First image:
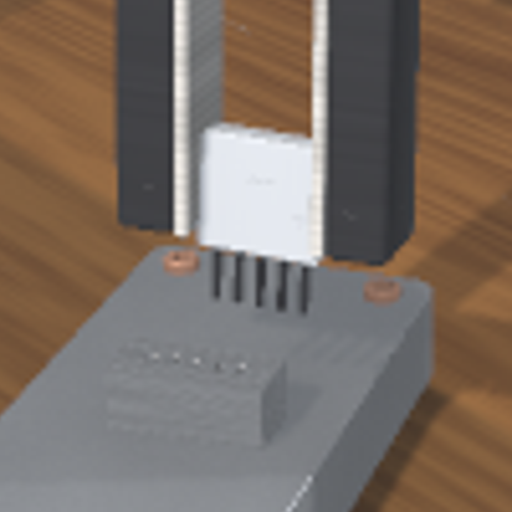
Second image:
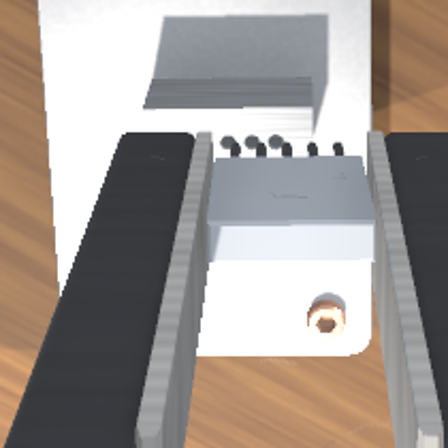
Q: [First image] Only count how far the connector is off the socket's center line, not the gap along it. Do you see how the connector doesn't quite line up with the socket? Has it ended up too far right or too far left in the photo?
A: It's ended up too far right.
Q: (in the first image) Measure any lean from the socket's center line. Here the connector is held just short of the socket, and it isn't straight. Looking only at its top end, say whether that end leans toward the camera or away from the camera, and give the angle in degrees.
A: Away from the camera, 5°
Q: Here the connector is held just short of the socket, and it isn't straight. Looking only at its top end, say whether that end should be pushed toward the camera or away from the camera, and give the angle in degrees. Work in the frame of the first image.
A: Toward the camera, 5°
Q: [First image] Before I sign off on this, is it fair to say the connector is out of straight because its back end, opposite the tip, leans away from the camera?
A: Yes
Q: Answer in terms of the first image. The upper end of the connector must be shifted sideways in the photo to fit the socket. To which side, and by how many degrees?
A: Left, 4°
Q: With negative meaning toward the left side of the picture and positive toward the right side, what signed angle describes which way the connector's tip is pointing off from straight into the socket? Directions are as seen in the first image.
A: -4°
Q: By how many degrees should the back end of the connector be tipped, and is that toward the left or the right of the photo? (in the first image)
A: 4°, toward the left.
